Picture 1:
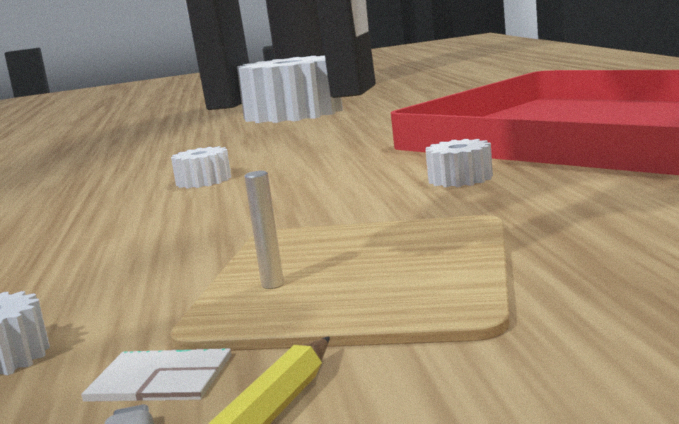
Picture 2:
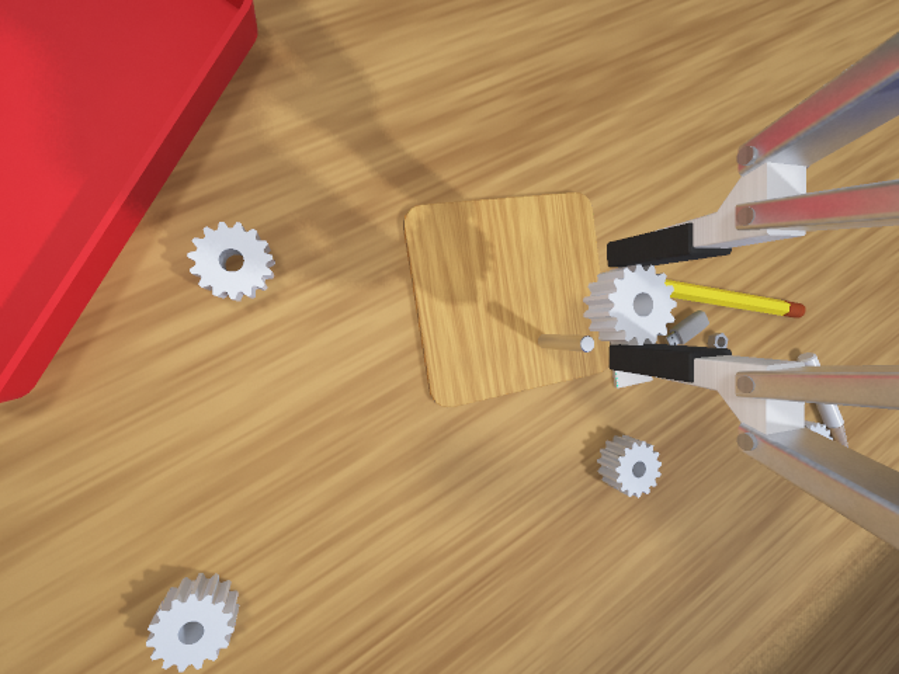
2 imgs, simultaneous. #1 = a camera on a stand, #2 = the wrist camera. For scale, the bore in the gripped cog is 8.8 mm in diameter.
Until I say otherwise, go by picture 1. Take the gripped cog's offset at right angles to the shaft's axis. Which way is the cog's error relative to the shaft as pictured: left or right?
Right
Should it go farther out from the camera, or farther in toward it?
Farther out from the camera, 6.3 mm.
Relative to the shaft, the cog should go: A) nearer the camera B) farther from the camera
B
